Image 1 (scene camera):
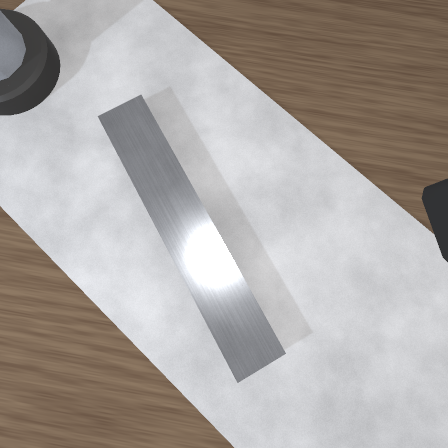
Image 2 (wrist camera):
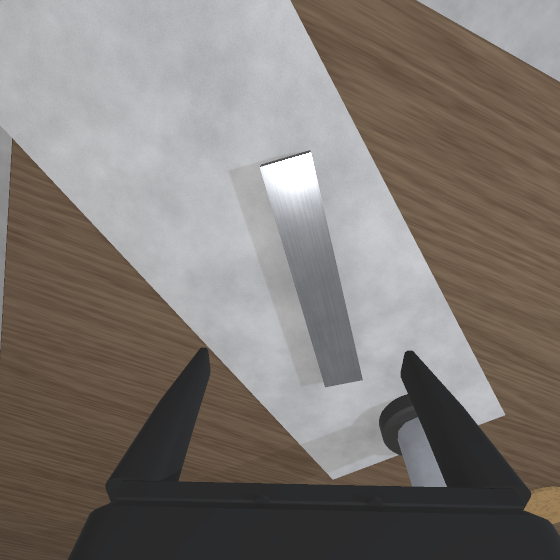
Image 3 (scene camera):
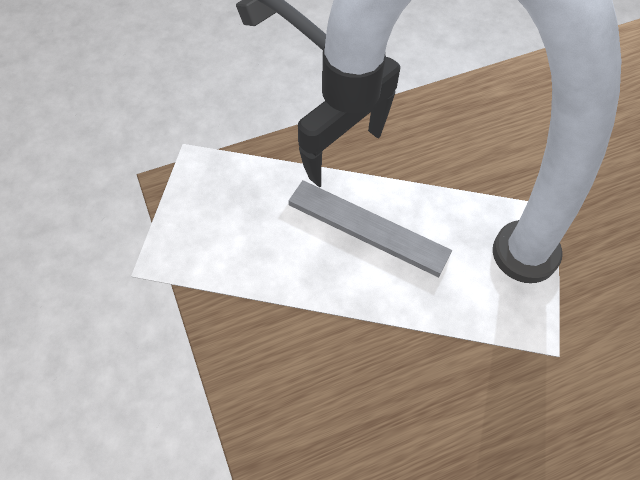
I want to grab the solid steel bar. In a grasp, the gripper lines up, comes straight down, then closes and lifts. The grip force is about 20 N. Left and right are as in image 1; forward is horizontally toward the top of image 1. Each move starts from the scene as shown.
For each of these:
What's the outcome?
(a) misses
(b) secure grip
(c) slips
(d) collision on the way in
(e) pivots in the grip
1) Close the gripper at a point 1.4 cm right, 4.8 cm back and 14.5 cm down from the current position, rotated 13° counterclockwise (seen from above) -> e
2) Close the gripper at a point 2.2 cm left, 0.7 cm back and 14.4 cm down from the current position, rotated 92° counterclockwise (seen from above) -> d
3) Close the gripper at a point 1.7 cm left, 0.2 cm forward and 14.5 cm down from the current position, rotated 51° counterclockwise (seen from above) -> c
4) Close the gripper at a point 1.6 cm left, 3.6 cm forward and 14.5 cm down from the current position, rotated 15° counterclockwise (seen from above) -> b
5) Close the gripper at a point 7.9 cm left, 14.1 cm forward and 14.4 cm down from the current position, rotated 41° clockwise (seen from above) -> c
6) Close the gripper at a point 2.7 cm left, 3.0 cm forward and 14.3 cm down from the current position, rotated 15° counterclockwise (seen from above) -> b
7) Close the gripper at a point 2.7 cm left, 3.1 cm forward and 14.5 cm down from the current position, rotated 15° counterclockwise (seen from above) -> b
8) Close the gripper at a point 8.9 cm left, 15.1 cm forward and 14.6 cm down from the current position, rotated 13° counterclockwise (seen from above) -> a
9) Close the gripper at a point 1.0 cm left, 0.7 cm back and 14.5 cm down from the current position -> e
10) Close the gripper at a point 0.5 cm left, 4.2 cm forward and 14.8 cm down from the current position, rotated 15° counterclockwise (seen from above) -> b
